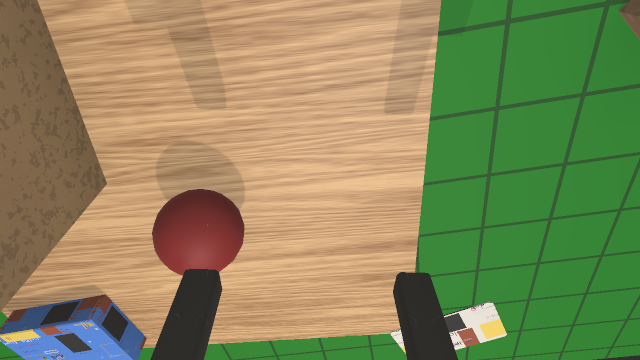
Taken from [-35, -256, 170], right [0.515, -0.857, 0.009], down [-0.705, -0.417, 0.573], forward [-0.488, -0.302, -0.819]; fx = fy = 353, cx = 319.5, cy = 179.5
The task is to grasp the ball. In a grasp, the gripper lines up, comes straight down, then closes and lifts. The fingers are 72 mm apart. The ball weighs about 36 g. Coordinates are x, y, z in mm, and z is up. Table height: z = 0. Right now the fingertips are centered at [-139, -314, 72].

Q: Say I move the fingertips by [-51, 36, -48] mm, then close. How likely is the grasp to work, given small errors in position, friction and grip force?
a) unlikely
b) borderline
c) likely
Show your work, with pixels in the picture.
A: Open fingertips: [146, 240] and [273, 242]
Their height above the table: 24 mm
Way in: clear.
The fingers overlap it by 24 mm from their tips.
Width at the pads: 47 mm
Once gripped, the pads press on it about 15° from head-on.
Weight: about 36 g
Center of mass: [200, 232], 7 mm horizontally from the middle of where it's gripped
The pads can hold that.
Answer: c

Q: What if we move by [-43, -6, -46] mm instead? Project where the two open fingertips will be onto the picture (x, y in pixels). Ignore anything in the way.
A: [220, 260] and [343, 262]

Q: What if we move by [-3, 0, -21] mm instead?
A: [229, 245] and [382, 247]
